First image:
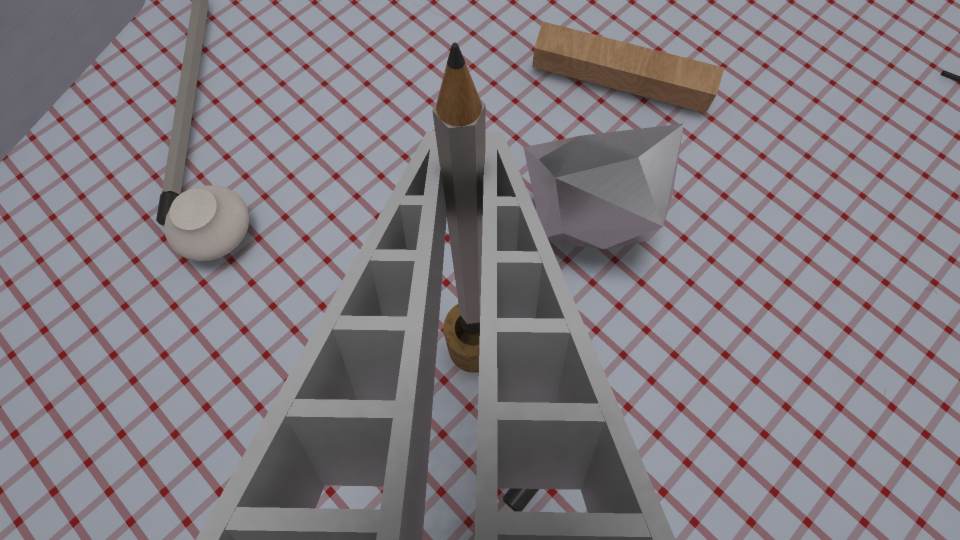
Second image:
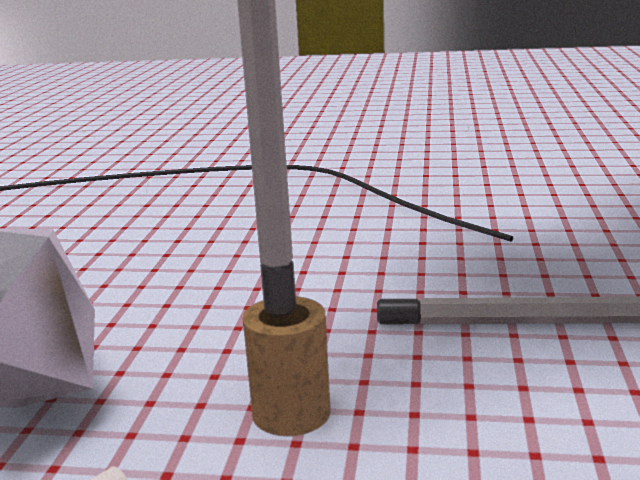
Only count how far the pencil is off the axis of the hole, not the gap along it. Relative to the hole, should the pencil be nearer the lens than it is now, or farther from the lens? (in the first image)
Nearer
